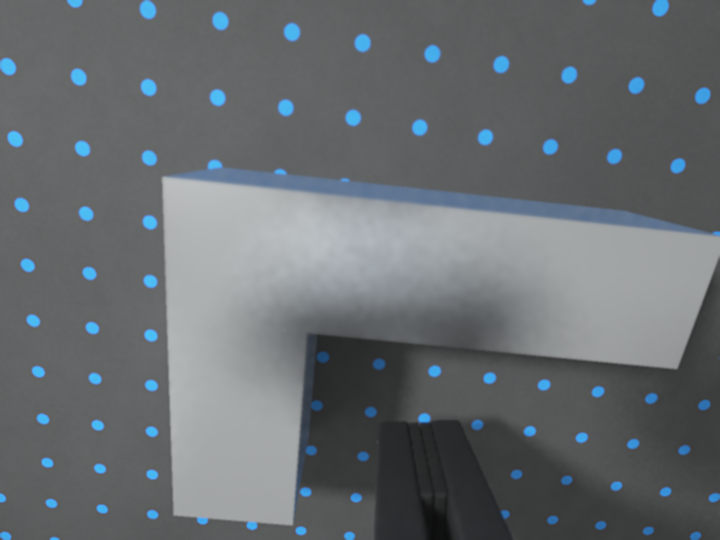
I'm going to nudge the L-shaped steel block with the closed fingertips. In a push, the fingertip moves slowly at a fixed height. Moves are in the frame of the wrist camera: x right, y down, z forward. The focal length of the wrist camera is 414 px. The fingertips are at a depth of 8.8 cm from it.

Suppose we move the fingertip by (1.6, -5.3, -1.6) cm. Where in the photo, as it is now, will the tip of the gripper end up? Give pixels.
(525, 194)

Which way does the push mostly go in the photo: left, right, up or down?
up

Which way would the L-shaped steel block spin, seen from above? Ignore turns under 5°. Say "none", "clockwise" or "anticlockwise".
anticlockwise

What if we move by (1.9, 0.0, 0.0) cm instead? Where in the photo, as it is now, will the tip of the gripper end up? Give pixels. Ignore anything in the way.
(508, 459)
